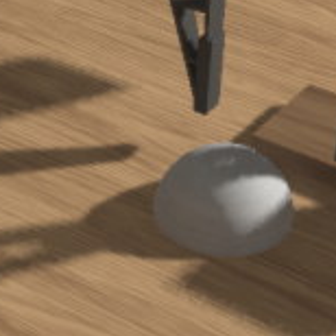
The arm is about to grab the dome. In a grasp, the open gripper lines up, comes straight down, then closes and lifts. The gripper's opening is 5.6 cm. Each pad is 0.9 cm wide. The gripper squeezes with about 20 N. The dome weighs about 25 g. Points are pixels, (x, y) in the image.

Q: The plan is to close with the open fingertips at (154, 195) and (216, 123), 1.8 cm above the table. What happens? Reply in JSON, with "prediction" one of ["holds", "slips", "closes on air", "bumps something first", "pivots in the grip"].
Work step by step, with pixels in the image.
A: Way in: clear.
The fingers overlap it by 0.6 cm from their tips.
They meet a corner or a slope.
That's too steep for friction to hold.
Answer: {"prediction": "slips"}
